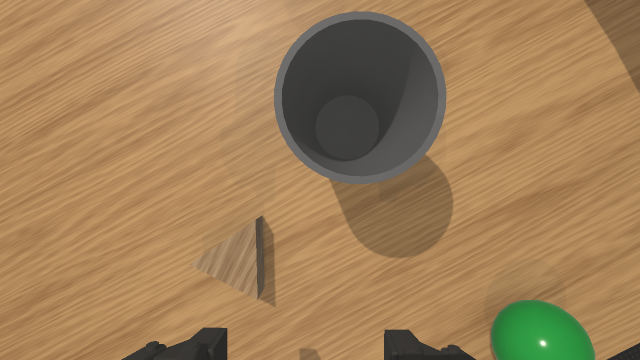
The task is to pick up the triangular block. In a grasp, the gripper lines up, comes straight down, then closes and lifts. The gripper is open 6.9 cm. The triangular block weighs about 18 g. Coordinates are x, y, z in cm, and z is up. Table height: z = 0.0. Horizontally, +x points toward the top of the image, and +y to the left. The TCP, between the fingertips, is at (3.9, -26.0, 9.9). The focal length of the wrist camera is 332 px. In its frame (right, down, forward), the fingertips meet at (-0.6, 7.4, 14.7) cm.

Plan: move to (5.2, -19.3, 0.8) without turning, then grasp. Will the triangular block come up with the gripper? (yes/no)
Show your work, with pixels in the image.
Open fingertips: (173, 260) and (269, 261)
Their height above the table: 0.8 cm
Way in: clear.
The fingers overlap it by 1.6 cm from their tips.
Width at the pads: 4.5 cm
Once gripped, the pads press on it head-on.
Weight: about 18 g
Center of mass: (238, 256), 0.8 cm horizontally from the middle of where it's gripped
The pads can hold that.
Answer: yes
